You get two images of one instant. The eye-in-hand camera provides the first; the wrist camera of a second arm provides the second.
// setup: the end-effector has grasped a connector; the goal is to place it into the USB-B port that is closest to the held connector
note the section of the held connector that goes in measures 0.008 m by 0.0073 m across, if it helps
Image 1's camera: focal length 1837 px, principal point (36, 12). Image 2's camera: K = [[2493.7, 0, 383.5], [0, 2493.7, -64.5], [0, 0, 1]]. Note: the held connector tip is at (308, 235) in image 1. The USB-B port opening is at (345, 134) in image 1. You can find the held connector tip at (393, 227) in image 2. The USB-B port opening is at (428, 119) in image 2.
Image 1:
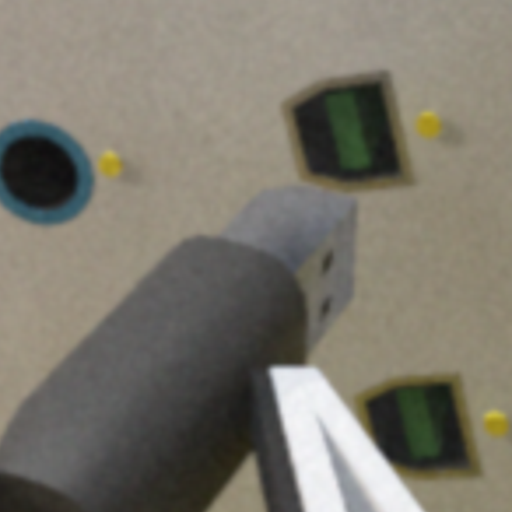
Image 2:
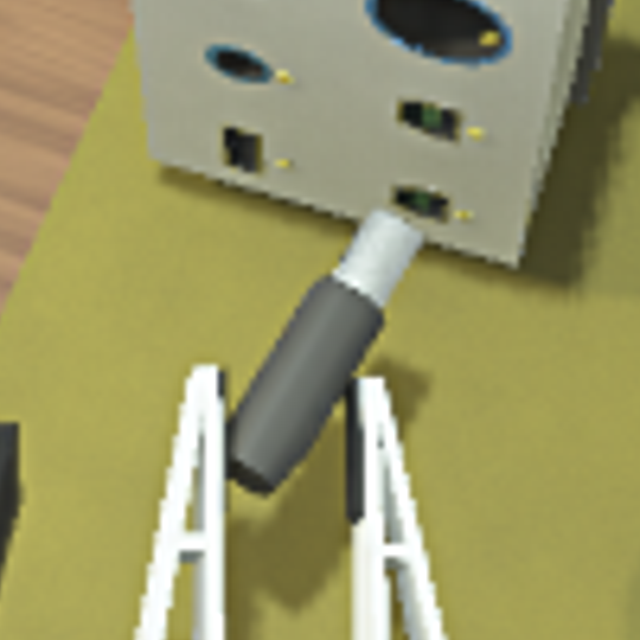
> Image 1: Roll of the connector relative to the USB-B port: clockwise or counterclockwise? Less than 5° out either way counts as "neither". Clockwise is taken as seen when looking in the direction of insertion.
clockwise
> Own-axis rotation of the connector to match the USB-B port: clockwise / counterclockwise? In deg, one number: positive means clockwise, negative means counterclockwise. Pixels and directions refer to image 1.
-15.6
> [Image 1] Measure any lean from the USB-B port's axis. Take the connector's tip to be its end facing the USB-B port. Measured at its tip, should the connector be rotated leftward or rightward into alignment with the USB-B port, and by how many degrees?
Leftward, 10.1°
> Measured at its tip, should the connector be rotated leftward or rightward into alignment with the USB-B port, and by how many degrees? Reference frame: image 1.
Leftward, 10.1°
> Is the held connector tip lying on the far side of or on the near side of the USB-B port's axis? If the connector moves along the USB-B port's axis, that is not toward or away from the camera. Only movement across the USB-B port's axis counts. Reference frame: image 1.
far side
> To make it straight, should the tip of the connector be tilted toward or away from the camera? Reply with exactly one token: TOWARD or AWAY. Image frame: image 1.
AWAY
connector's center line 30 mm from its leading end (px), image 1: (107, 467)
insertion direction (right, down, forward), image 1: [0.32, -0.34, 0.88]
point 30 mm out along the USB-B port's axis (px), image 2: (361, 322)
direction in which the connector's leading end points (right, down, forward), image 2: [0.48, -0.74, 0.47]
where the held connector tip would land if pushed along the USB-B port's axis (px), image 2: (428, 121)
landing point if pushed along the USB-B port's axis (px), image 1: (347, 144)
